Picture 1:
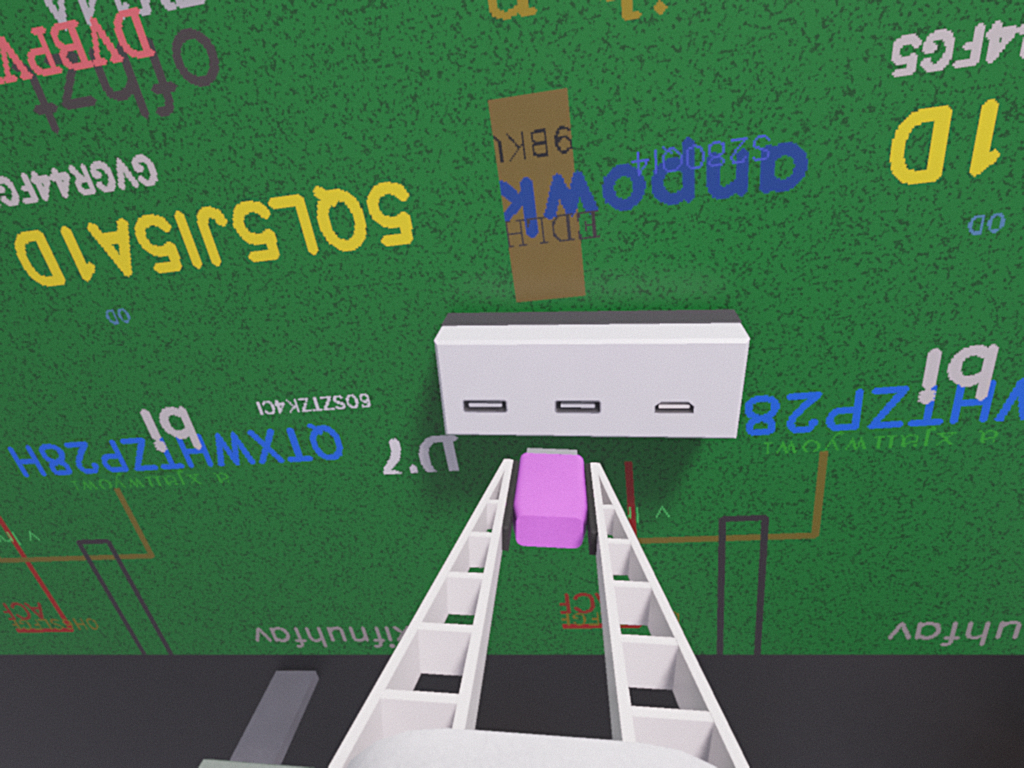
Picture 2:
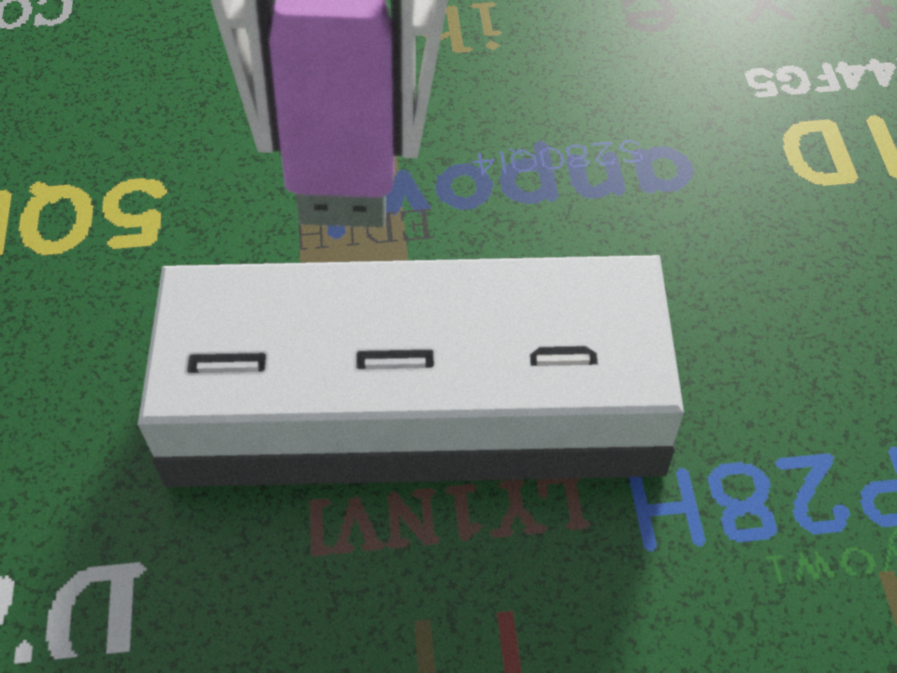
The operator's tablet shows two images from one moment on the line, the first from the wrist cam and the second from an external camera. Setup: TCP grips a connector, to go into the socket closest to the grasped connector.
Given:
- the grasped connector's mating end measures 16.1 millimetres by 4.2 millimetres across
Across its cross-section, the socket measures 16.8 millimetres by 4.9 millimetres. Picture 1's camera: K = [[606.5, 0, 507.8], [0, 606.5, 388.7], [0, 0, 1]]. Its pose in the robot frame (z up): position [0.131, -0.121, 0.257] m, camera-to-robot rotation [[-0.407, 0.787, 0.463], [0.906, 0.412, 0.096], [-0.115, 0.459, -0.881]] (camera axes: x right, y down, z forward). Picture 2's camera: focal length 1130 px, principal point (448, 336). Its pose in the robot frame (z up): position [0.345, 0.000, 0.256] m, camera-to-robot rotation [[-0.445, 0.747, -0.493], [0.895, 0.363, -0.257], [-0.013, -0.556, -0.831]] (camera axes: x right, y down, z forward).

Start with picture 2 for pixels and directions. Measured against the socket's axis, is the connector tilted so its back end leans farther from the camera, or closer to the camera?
Farther

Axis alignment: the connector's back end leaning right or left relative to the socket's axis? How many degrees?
Right, 3.4°

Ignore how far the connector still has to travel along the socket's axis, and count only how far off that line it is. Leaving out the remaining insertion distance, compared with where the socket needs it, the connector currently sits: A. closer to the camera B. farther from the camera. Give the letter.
B

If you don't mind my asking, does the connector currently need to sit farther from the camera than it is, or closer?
closer

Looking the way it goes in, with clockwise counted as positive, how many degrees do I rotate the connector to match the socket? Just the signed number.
-2.7

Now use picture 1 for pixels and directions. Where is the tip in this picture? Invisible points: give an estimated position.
(551, 454)

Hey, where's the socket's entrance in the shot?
(577, 406)

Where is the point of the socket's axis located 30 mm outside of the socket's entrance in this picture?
(576, 449)

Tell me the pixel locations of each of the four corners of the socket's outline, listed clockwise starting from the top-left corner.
(555, 401), (600, 401), (599, 412), (556, 412)

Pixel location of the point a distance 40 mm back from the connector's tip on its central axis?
(549, 519)

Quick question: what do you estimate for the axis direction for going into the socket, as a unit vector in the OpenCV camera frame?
[0.12, -0.46, 0.88]

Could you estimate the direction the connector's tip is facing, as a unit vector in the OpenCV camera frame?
[0.08, -0.32, 0.94]

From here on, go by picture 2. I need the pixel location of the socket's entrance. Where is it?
(395, 359)

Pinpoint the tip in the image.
(342, 219)

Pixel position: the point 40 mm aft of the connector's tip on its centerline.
(331, 33)

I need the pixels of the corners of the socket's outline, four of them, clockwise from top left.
(356, 350), (434, 348), (434, 368), (355, 370)

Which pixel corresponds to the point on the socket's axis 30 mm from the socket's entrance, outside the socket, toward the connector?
(386, 275)

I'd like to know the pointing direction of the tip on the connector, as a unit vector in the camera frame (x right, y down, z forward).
[-0.03, 0.67, 0.74]

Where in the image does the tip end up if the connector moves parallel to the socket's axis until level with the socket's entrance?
(359, 340)

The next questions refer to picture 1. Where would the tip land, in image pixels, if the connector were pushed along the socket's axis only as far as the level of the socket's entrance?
(557, 395)
